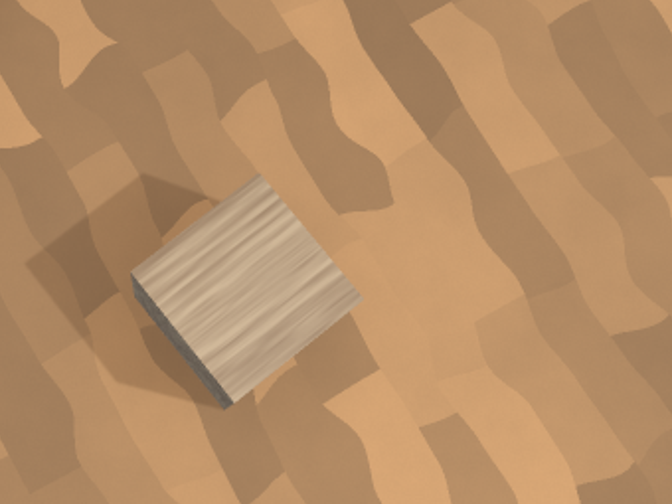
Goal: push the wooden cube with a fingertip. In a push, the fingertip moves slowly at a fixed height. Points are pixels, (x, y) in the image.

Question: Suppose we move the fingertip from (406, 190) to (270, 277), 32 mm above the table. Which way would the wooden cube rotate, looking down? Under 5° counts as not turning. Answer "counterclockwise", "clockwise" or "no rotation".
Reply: no rotation

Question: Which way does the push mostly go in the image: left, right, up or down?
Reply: left
